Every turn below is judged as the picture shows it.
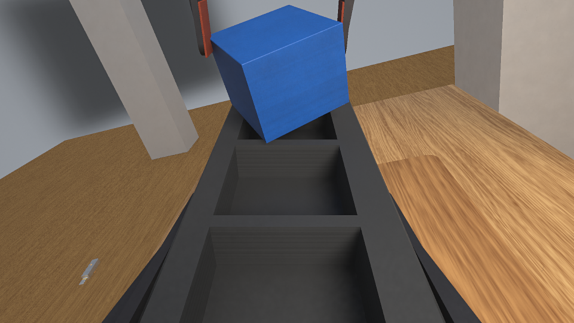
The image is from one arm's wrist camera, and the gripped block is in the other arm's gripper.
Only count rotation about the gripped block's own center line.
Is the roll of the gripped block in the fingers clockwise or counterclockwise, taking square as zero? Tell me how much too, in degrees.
29° counterclockwise

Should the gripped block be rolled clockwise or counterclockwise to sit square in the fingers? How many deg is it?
29° clockwise
